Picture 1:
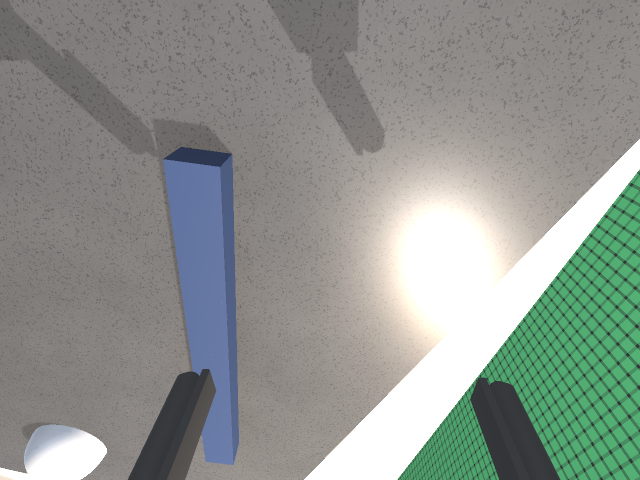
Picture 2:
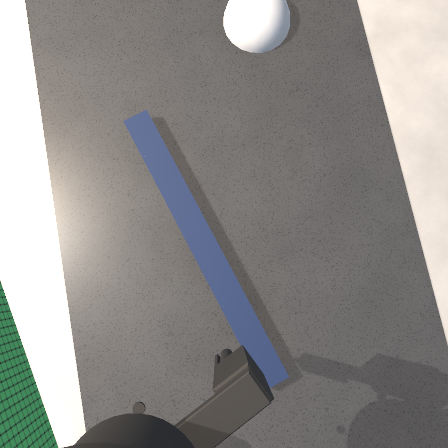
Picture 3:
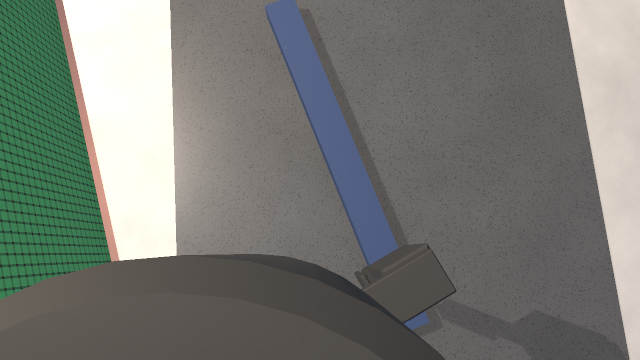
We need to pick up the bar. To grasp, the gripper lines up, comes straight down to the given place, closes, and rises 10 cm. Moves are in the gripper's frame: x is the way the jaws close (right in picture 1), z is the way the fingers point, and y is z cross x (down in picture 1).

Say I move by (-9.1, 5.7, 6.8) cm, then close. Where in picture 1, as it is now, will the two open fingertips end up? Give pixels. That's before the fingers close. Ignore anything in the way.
(121, 331) and (252, 334)

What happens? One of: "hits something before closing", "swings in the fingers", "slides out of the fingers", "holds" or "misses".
holds
